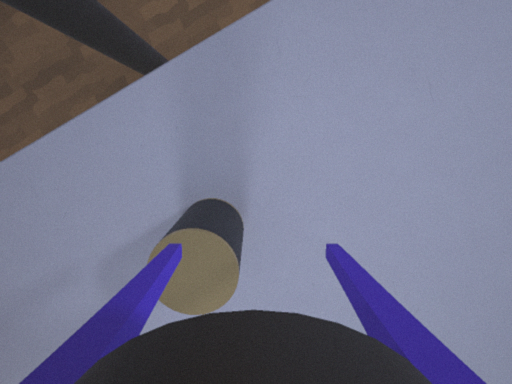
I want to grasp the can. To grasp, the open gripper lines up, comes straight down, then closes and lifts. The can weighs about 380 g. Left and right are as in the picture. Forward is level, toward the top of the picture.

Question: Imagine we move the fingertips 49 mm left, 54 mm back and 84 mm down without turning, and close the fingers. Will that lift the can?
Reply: Yes.

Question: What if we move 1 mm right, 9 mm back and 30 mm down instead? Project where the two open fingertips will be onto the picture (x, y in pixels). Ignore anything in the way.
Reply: (195, 244) and (315, 244)
